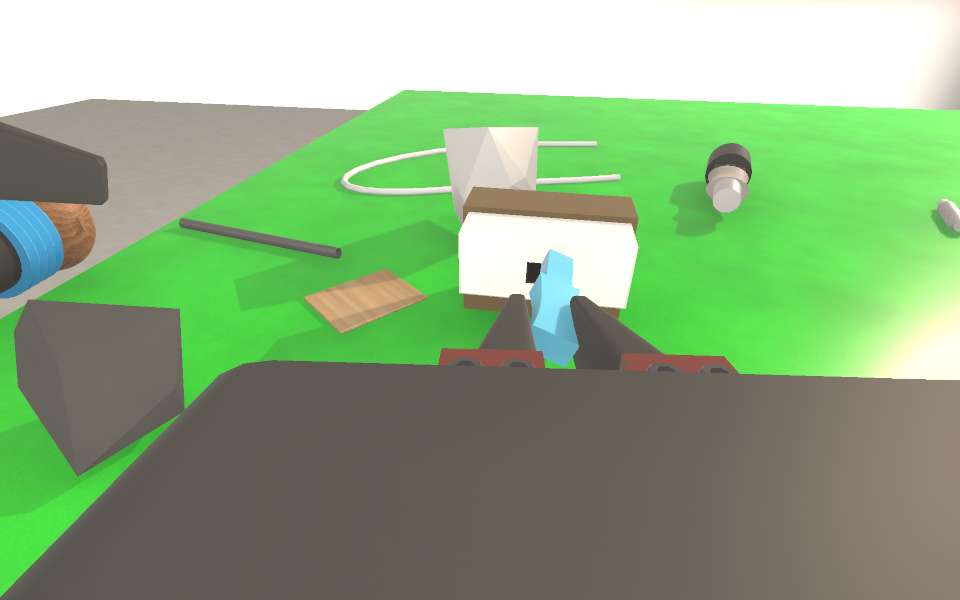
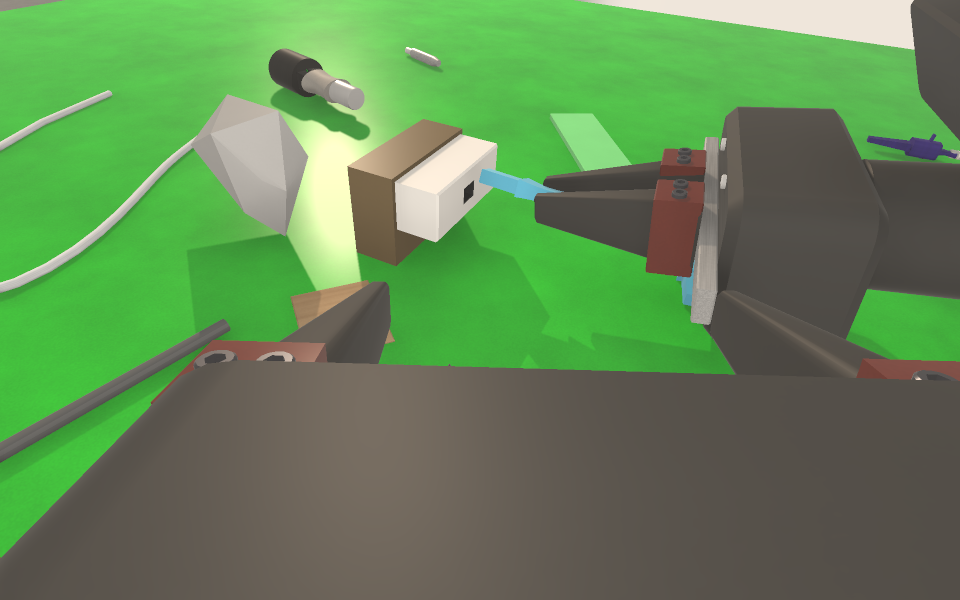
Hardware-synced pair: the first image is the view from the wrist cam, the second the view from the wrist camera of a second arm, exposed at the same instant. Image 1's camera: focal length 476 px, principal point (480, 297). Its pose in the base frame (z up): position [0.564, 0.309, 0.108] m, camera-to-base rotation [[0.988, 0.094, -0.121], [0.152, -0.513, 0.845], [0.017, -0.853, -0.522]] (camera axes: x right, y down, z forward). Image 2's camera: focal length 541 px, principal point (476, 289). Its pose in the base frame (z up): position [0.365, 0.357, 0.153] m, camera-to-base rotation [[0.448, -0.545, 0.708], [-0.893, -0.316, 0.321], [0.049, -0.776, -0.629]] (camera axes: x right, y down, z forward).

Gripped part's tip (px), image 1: (557, 260)
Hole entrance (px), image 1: (541, 273)
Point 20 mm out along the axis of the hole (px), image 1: (538, 304)
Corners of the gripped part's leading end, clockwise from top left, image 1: (550, 248), (572, 258), (564, 272), (542, 263)
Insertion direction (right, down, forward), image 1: [0.15, -0.51, 0.84]
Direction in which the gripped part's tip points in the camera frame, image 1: [0.18, -0.54, 0.83]
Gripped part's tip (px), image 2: (483, 175)
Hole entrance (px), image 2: (468, 192)
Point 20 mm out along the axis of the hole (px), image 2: (508, 203)
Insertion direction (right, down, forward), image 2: [-0.89, -0.32, 0.32]
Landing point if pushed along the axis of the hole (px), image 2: (474, 172)
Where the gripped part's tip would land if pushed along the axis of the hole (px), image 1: (557, 254)
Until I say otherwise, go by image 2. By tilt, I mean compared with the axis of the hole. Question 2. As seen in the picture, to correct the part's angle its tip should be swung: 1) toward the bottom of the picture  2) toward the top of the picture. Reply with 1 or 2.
1
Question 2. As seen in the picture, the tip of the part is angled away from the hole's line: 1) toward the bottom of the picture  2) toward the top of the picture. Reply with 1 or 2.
2
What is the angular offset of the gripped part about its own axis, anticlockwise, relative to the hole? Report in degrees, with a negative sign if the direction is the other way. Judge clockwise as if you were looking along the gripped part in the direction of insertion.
-21
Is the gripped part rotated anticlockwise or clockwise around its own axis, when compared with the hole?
Clockwise
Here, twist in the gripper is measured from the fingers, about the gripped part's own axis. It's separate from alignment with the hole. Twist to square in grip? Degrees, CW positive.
-21°
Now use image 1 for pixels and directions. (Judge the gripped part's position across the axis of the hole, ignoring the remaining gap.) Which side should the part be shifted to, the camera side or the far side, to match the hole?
The far side, 8 mm.
